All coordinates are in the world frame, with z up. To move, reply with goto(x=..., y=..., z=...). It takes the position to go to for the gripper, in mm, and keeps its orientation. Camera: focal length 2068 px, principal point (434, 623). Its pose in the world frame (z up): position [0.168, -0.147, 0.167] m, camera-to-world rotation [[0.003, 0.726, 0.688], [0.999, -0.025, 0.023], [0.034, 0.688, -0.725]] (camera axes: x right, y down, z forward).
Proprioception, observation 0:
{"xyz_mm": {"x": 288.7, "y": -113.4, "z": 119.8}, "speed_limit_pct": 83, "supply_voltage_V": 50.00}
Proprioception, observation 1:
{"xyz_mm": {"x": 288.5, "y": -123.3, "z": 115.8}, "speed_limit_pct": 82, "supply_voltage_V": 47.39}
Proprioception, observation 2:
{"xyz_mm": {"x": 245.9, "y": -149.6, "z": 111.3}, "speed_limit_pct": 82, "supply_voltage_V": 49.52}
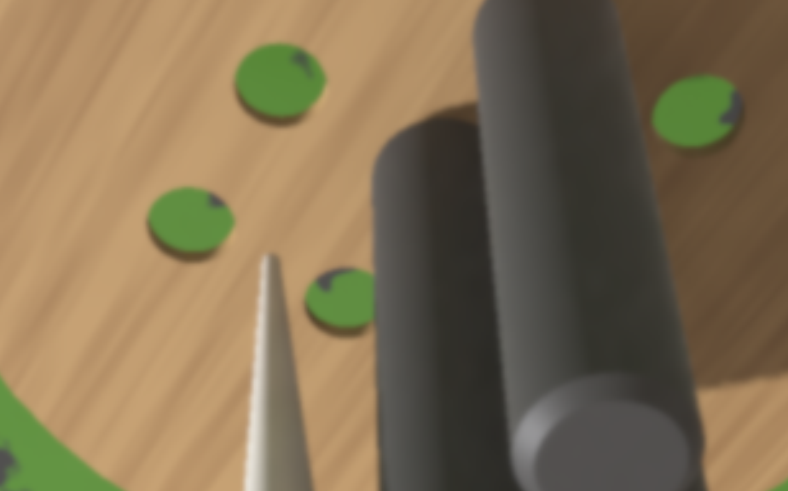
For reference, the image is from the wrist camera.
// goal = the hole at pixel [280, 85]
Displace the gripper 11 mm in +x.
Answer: goto(x=256.9, y=-149.6, z=111.3)
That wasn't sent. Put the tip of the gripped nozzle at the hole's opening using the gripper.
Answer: goto(x=237.1, y=-148.7, z=103.5)
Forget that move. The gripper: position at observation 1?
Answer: {"x": 288.5, "y": -123.3, "z": 115.8}
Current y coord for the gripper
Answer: -149.6 mm
